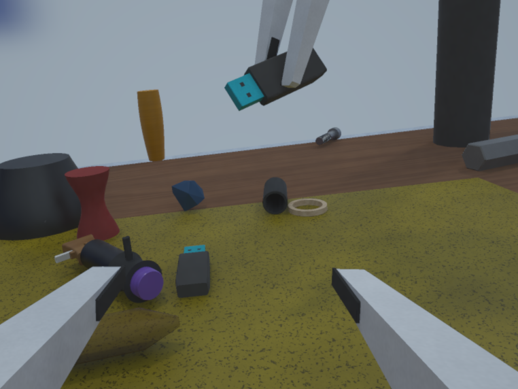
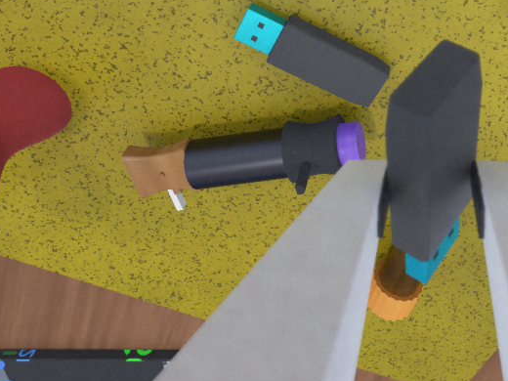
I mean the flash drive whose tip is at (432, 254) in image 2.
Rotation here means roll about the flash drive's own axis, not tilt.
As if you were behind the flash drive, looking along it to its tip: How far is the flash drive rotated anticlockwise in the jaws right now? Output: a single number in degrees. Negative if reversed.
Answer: -31.7
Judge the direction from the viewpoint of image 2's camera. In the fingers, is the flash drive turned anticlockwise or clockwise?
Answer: Clockwise
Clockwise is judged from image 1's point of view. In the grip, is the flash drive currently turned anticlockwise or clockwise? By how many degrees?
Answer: 31.7 degrees anticlockwise
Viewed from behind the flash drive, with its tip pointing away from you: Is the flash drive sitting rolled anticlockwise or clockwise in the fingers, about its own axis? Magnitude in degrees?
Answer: 31.7 degrees clockwise
